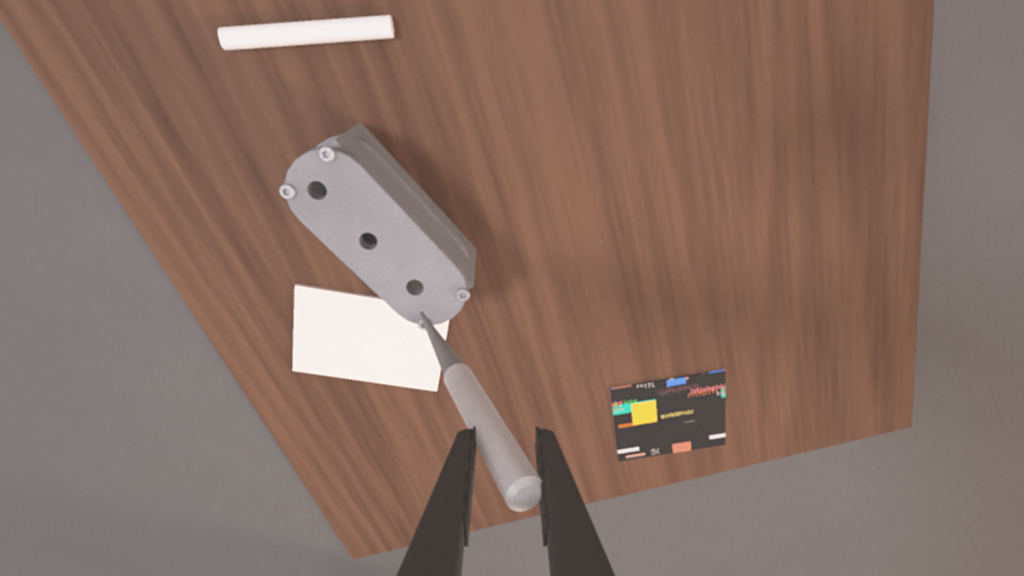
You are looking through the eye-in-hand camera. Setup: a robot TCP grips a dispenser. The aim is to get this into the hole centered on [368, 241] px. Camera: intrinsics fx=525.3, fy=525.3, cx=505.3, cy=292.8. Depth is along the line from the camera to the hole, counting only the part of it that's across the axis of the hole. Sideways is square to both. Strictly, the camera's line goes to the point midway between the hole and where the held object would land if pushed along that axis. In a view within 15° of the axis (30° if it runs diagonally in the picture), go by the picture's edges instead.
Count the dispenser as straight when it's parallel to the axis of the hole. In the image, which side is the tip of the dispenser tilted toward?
Left

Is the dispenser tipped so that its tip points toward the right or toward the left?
Its tip points toward the left.

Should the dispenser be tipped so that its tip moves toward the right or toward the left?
Its tip should move toward the right.

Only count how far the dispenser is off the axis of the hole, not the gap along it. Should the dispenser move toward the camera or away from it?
toward

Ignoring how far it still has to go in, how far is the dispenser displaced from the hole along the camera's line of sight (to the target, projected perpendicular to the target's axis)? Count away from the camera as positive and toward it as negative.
+4.3 mm

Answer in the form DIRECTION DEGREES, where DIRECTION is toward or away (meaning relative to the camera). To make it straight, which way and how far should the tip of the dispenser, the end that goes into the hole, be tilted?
toward 14.3

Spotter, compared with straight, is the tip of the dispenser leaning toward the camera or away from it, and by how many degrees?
Away from the camera, 14.3°

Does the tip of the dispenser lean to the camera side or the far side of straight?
It leans to the far side, by 14.3°.

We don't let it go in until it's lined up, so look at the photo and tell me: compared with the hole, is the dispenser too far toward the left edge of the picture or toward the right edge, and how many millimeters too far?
Toward the right edge, 25.8 mm

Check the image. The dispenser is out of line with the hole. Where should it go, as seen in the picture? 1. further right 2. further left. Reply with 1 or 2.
2
